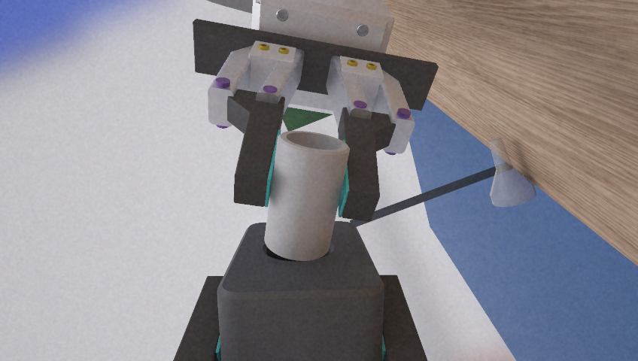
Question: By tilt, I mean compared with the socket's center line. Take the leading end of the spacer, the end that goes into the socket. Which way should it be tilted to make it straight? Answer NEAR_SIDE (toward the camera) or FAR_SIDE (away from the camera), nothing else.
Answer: NEAR_SIDE
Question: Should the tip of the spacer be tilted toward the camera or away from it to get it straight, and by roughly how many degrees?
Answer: Toward the camera, 11°
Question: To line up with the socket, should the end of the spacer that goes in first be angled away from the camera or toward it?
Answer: toward
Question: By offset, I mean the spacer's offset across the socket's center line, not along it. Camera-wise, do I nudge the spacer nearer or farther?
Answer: farther
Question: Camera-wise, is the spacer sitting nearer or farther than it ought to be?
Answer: nearer
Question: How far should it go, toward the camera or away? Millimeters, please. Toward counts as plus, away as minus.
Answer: -2 mm
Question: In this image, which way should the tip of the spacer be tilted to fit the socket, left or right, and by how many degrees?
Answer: Right, 9 degrees
